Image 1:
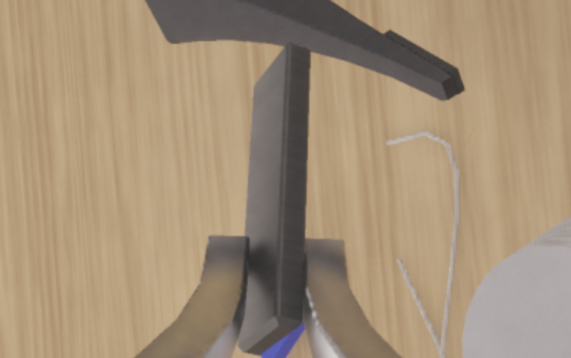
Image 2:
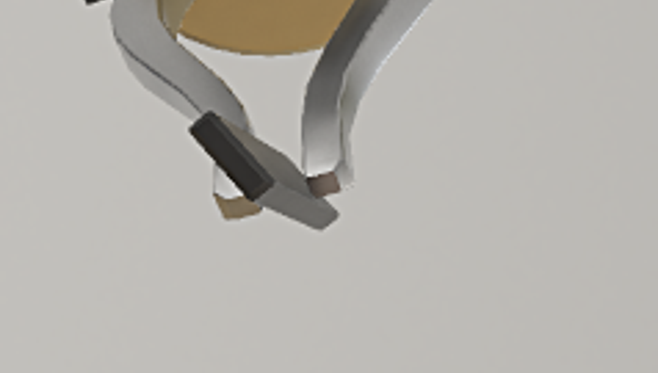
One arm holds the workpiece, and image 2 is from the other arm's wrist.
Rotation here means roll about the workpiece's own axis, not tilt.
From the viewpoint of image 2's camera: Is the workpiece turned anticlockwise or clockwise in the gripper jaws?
Anticlockwise
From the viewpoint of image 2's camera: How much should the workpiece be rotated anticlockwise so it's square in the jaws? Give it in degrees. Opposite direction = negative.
-24
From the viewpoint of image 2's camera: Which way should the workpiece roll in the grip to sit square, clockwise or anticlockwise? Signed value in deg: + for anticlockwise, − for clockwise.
-24
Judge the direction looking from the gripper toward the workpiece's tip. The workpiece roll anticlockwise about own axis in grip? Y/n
No
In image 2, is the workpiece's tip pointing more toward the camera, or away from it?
Toward
